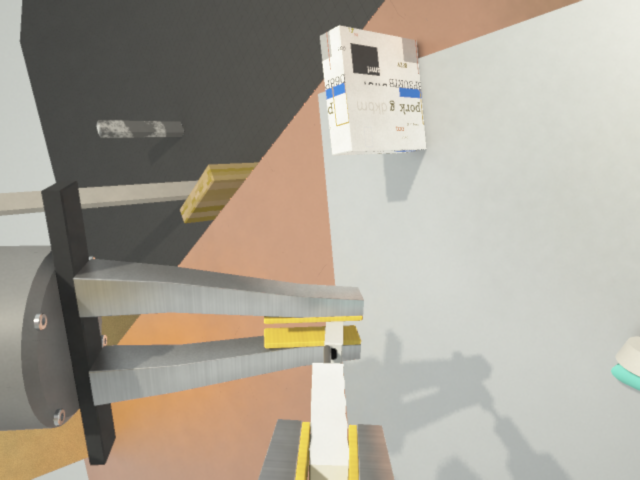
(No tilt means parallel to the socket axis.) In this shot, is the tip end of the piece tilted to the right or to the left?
It's tilted to the left.
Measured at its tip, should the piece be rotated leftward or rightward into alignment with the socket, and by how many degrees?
Rightward, 3°
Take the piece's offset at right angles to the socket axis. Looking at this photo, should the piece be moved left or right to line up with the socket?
It should be moved right.
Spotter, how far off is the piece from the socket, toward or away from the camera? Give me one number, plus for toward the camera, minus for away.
+1.9 mm
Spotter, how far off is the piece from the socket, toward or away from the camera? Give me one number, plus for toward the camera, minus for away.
+1.9 mm
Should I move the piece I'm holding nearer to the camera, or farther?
I should move it farther.
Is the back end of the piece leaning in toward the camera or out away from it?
away
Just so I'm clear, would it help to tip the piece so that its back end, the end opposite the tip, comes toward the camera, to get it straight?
Yes
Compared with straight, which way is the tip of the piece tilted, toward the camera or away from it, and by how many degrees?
Toward the camera, 2°
